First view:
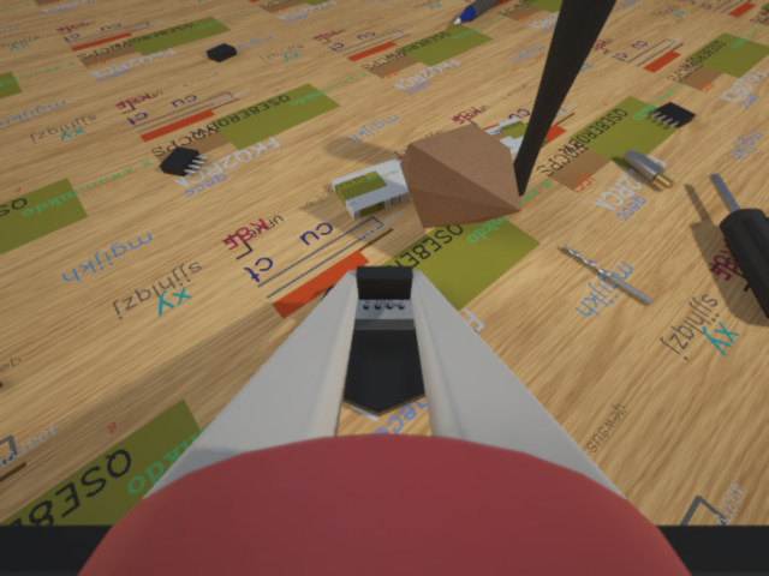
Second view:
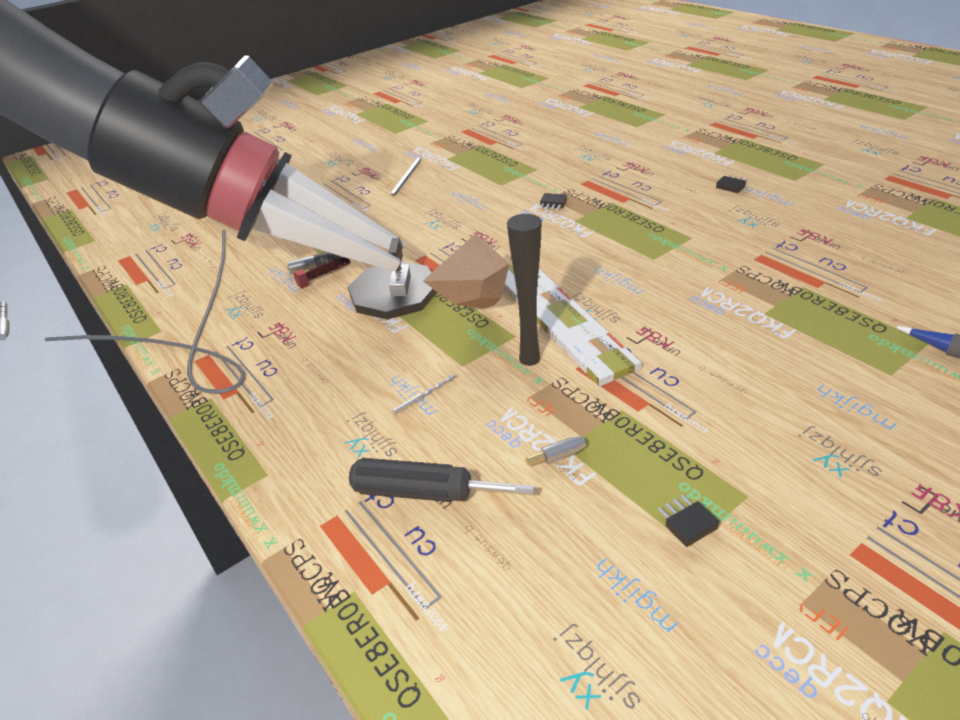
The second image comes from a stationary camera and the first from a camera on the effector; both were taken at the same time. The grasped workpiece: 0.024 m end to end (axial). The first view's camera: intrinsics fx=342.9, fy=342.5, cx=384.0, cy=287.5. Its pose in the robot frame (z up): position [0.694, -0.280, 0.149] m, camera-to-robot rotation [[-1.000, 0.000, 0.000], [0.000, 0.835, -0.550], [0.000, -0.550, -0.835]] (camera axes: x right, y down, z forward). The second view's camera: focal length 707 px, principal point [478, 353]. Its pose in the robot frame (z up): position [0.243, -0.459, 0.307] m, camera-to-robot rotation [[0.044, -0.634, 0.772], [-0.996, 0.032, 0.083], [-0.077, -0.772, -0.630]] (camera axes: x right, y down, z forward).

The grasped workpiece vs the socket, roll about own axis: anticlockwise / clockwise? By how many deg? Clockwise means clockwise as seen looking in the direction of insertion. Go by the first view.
0.0 degrees
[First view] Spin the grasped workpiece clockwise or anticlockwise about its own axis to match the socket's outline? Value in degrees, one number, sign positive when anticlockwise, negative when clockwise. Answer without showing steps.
0.0
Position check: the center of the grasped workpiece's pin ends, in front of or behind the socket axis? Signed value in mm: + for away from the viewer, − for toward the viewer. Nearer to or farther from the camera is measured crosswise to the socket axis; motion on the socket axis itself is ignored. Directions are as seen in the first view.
0.1
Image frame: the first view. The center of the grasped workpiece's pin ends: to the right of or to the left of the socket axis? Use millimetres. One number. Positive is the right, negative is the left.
0.3
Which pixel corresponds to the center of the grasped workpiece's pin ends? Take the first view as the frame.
[384, 304]
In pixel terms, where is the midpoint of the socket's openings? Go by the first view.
[383, 306]
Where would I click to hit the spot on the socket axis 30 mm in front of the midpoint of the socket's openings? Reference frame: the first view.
[383, 265]
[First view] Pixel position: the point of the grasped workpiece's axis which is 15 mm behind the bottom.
[384, 285]
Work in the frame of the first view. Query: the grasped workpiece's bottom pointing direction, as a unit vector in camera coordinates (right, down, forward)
[0.00, 0.55, 0.84]
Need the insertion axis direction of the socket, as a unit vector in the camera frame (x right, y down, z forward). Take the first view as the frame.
[0.00, 0.55, 0.84]
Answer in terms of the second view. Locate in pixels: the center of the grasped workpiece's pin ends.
[398, 272]
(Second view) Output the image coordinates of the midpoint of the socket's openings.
[399, 274]
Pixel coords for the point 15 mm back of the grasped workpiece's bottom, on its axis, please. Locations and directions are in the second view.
[395, 255]
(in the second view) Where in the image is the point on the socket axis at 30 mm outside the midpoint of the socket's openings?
[393, 239]
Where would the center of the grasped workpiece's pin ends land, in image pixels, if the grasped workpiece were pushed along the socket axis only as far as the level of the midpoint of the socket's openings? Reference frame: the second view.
[399, 274]
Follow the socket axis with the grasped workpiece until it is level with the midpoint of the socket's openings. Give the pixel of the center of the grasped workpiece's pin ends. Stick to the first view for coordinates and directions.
[384, 306]
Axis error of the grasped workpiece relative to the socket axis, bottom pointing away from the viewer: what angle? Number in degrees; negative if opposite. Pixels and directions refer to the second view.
0.0
